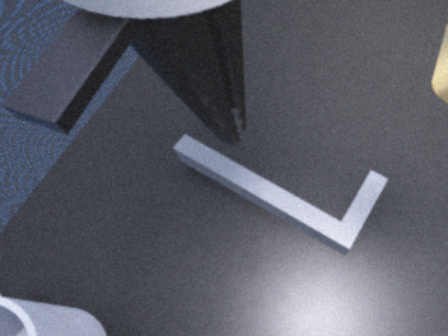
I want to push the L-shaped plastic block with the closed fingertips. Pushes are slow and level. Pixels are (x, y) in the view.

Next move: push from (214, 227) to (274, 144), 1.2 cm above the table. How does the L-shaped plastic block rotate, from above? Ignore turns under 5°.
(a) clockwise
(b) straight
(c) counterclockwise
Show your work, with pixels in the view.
In the view, it goes mostly up.
The center of mass is at (287, 196).
The push's line passes left of the center of mass.
Pushing up, left of the center of mass, turns it clockwise.
Answer: a
